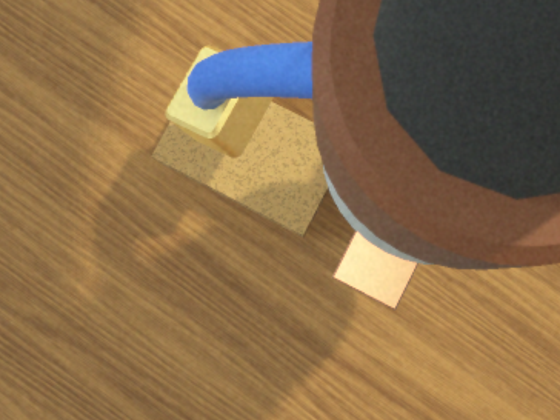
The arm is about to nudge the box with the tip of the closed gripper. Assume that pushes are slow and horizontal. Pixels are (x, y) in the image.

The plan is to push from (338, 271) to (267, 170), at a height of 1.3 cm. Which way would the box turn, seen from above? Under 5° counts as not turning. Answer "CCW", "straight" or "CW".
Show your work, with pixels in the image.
In the image, it goes mostly up.
The center of mass is at (253, 153).
The push's line passes through the center of mass.
Pushing up, through the center of mass, slides it with almost no turn.
Answer: straight
